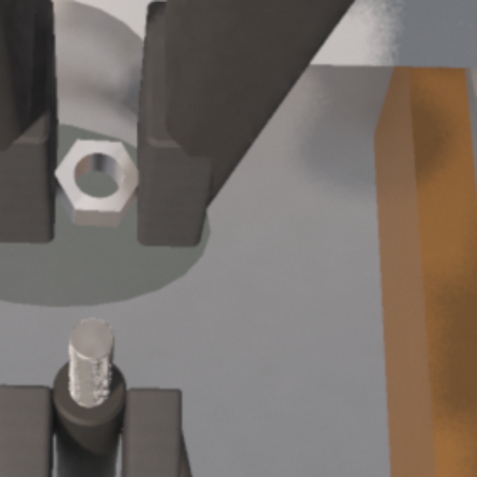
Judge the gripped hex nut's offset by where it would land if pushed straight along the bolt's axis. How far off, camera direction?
18.8 mm too far from the camera.

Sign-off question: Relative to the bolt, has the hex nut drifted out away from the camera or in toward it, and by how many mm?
Out away from the camera, 18.8 mm

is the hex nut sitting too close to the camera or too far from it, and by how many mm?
too far from the camera, 18.8 mm
